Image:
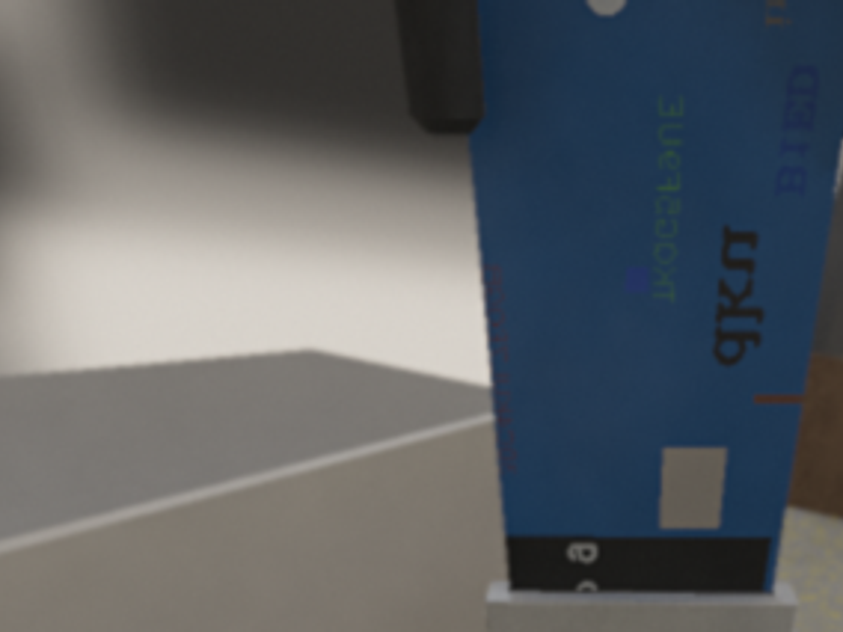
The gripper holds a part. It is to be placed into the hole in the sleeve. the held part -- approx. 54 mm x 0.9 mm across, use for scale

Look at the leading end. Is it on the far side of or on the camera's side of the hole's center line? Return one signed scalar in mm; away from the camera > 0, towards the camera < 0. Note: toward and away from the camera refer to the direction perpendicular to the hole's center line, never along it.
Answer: 0.1
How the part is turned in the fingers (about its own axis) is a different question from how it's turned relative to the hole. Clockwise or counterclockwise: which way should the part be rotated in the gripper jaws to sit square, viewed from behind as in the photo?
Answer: Counterclockwise
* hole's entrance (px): (640, 591)
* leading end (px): (640, 590)
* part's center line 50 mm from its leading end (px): (649, 307)
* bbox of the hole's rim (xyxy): [509, 588, 772, 594]
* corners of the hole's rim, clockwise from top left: (510, 588), (771, 591), (772, 594), (509, 592)
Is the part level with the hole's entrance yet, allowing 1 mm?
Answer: yes
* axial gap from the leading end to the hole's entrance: 0.2 mm
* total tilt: 0°
